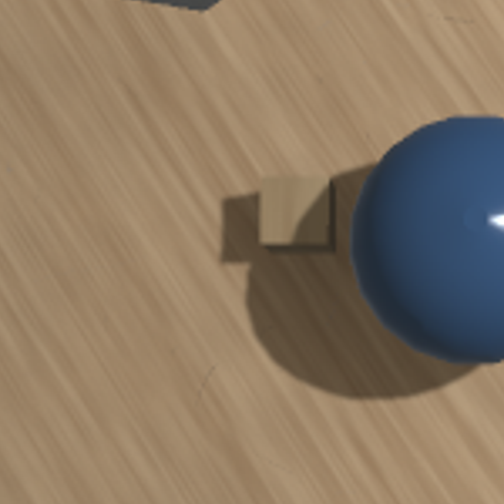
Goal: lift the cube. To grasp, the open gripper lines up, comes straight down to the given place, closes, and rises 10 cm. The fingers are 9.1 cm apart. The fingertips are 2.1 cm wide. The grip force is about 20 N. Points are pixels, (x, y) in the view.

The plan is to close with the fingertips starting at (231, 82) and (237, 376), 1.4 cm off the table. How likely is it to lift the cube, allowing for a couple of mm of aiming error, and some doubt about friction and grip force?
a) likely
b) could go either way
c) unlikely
b
